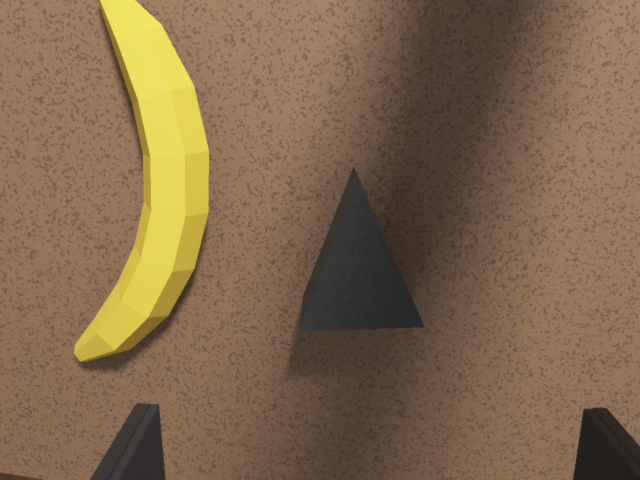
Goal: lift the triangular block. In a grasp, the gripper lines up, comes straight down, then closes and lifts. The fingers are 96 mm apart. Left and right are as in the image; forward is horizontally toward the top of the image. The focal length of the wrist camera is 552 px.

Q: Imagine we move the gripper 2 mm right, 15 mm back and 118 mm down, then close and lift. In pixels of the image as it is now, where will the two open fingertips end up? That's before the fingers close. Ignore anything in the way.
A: (246, 310) and (461, 312)

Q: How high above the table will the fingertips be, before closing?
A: 25 mm

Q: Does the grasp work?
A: Yes.

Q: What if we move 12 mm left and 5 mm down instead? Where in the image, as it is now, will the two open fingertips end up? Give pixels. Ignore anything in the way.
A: (118, 434) and (514, 438)
